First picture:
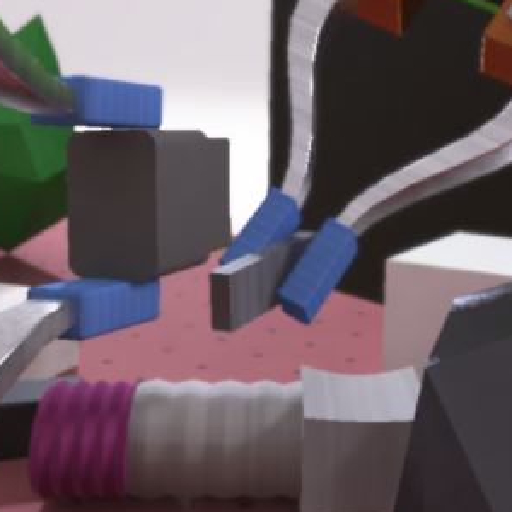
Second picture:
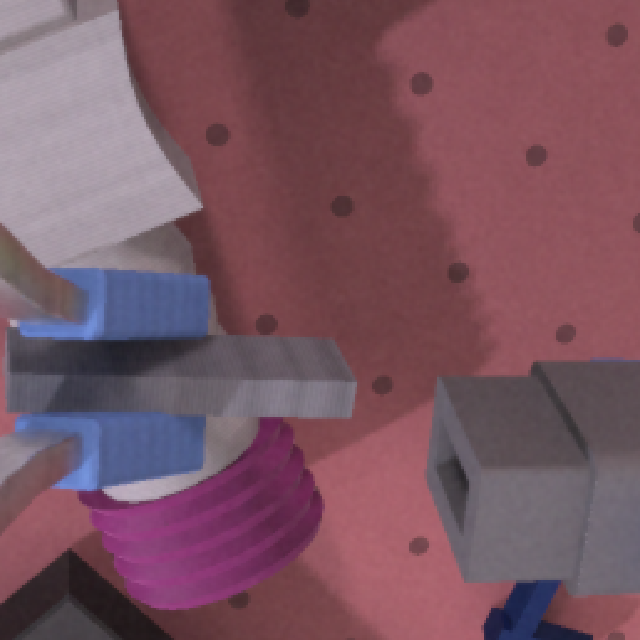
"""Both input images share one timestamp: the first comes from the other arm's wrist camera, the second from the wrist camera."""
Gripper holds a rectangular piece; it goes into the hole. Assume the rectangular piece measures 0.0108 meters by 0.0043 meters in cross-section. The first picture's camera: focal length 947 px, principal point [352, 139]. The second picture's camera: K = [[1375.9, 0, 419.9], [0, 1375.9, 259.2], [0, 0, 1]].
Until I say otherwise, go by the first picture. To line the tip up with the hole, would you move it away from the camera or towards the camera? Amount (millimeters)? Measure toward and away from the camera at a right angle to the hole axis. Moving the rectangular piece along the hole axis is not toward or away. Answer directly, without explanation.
towards, 6 mm

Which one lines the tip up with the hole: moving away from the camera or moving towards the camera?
towards

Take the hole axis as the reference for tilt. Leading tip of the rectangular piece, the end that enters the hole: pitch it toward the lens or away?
Toward the lens

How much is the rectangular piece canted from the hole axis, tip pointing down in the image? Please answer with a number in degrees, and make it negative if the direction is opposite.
4

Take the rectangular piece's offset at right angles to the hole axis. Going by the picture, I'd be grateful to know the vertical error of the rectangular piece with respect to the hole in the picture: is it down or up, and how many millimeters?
Down, 20 mm

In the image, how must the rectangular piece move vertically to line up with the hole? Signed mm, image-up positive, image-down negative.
+20 mm

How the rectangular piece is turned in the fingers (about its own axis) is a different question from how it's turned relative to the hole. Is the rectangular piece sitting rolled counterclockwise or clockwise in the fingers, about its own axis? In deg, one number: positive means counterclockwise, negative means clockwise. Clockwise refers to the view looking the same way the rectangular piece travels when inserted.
-23
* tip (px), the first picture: [220, 302]
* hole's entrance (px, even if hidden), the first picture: [199, 191]
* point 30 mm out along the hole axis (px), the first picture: [273, 179]
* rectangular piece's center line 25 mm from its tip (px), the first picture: [286, 268]
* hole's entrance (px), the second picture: [451, 474]
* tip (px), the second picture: [342, 377]
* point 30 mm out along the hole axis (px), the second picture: [132, 480]
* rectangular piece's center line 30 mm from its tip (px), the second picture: [57, 370]
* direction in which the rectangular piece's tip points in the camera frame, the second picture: [0.94, 0.05, 0.33]
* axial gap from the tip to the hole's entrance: 8 mm
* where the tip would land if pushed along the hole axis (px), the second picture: [410, 377]
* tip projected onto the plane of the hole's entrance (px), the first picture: [199, 310]
